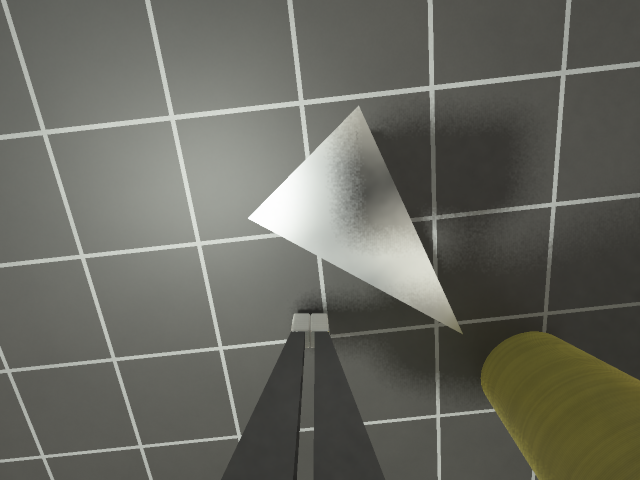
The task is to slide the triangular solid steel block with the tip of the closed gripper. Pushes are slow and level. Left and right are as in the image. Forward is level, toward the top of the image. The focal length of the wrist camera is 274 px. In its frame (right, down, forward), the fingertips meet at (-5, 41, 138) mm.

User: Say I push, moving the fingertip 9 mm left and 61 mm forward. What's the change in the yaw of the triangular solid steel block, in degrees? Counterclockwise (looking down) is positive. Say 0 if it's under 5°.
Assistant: -24
